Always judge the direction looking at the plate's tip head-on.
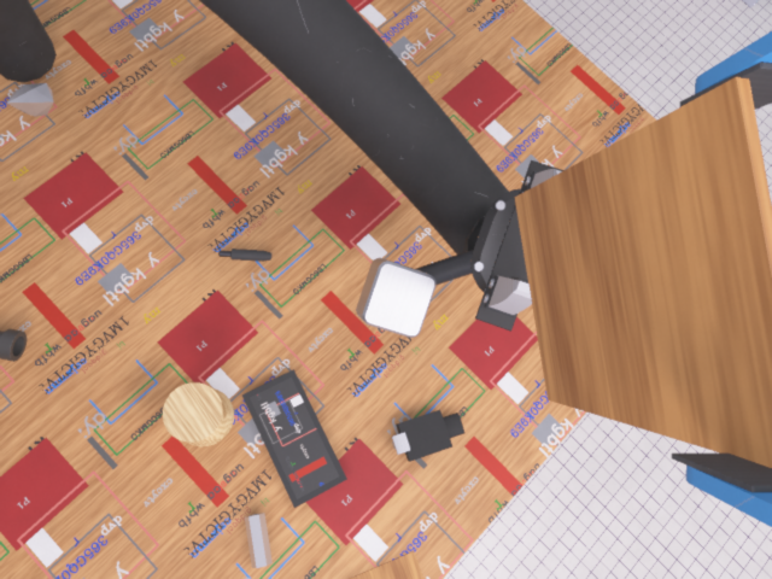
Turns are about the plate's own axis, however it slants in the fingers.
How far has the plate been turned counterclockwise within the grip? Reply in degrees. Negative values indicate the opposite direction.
-11

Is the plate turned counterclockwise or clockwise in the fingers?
Clockwise
